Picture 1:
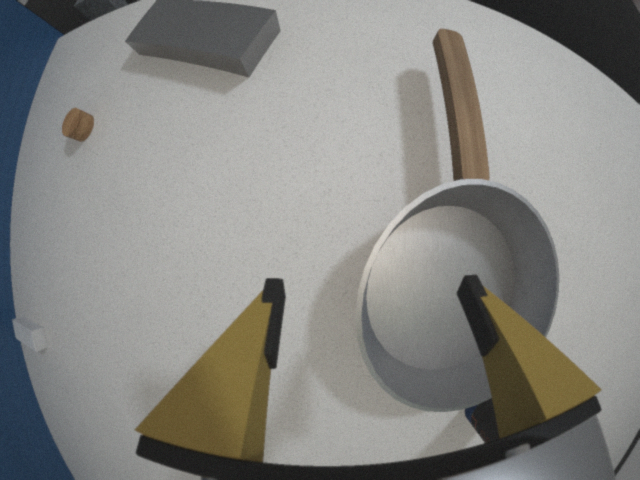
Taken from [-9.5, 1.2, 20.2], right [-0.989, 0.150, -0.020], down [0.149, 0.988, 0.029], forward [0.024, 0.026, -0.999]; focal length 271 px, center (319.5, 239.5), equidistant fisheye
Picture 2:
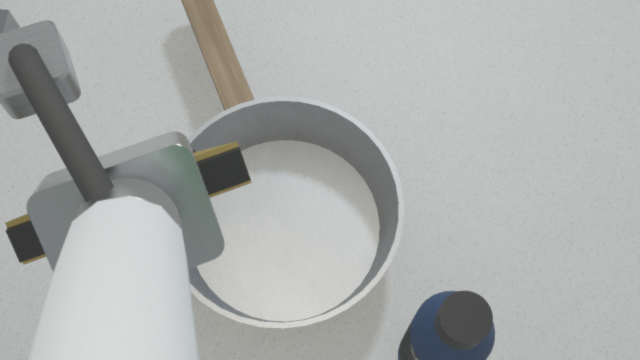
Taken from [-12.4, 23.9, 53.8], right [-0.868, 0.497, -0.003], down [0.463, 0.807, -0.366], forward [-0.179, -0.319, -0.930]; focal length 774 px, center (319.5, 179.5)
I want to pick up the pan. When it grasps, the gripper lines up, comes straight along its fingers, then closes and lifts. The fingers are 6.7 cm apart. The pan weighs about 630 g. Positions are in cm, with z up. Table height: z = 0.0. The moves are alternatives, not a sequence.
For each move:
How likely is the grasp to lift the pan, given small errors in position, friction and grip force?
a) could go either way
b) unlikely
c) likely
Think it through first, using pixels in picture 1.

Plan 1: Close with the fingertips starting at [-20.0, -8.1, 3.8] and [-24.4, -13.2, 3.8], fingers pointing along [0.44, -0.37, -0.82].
Open fingertips: [448, 84] and [473, 37]
Their height above the table: 3.8 cm
Way in: a finger hits the pan at [464, 89].
Answer: b

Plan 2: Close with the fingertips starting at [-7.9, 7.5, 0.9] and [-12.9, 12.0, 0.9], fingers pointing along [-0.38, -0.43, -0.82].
Open fingertips: [316, 319] and [388, 361]
Their height above the table: 0.9 cm
Way in: a finger hits the pan at [393, 377].
Answer: b
